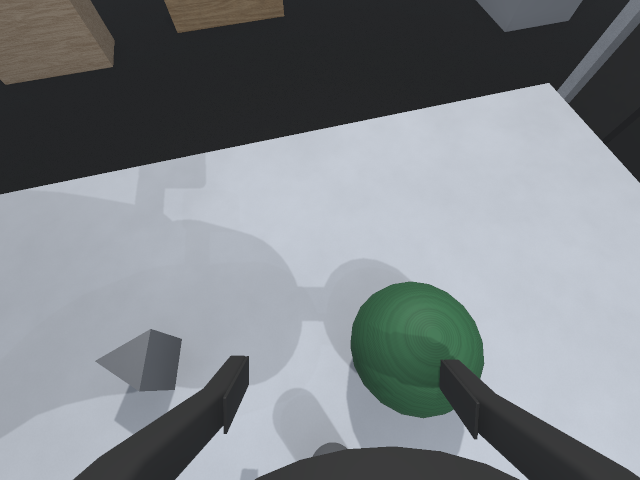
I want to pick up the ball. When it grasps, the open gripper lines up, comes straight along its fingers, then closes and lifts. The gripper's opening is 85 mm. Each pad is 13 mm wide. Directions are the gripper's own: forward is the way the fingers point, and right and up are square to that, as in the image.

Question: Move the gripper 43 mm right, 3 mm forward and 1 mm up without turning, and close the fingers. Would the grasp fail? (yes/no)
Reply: yes
